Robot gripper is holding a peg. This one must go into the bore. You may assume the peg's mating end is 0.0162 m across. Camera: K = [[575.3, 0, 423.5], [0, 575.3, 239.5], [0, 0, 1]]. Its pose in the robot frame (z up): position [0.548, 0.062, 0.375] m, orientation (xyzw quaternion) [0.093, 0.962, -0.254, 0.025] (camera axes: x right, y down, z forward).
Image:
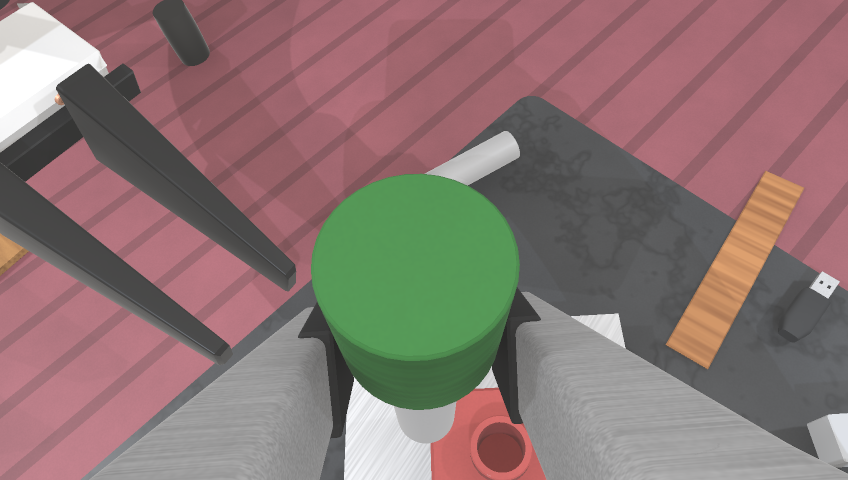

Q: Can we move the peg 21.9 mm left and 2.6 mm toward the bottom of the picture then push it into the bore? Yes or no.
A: No. That move goes the wrong way. Swing the peg's rear end 4.5 deg left, pivoting on its tip. Shift the peg 21.9 mm right and 2.6 mm toward the bottom of the picture. Then guide it straight in.
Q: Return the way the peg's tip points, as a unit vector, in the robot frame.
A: [0.08, -0.02, -1.00]
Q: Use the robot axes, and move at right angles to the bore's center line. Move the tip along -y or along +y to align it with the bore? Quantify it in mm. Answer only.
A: +y, 6.2 mm
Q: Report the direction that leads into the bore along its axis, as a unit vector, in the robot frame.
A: [0.00, 0.00, -1.00]
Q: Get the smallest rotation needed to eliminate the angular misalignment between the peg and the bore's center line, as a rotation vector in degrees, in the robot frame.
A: [1, 4, 0]
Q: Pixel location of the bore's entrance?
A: (501, 446)
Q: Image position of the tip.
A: (425, 413)
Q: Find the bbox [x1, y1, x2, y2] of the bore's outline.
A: [477, 422, 525, 472]
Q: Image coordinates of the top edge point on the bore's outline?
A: (499, 422)
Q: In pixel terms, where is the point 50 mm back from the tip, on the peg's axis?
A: (422, 361)
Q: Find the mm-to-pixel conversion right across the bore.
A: 3.0
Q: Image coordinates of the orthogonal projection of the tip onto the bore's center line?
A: (504, 421)
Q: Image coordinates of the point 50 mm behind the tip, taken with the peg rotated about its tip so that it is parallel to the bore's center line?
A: (403, 360)
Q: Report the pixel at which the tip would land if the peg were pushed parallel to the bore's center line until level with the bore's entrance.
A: (437, 440)
